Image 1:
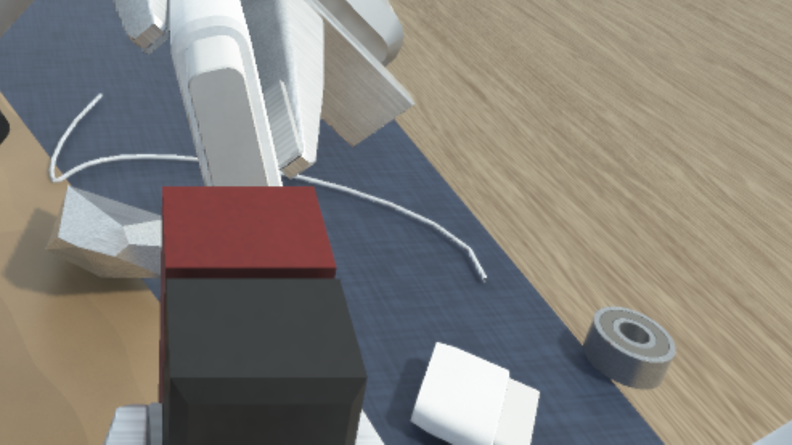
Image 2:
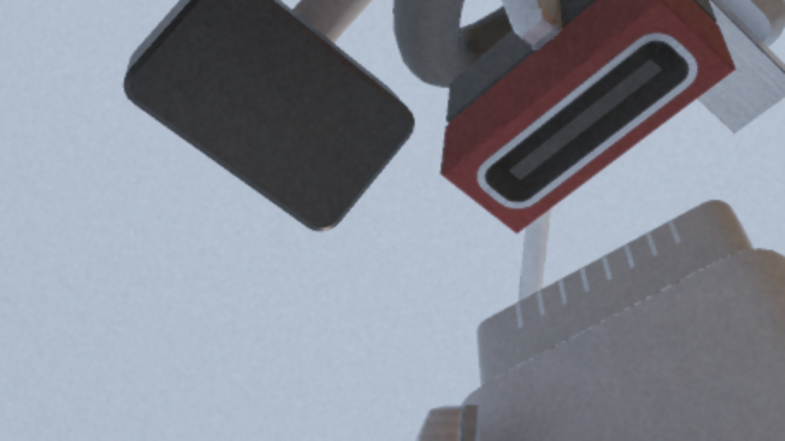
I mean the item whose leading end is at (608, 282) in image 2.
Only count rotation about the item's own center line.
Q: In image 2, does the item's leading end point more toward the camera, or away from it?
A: away
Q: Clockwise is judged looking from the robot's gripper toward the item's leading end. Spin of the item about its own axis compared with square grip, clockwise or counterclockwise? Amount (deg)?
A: counterclockwise, 30°
